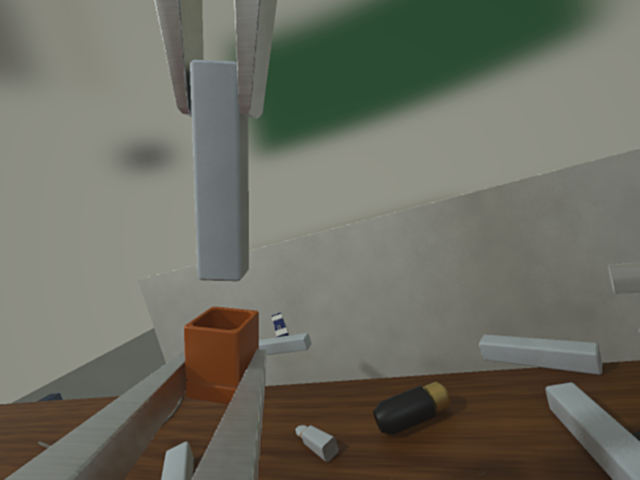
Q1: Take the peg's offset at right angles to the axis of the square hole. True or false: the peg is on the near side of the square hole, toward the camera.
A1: True
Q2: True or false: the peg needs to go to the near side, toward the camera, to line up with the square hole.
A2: False
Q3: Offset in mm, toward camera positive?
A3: 2.4 mm
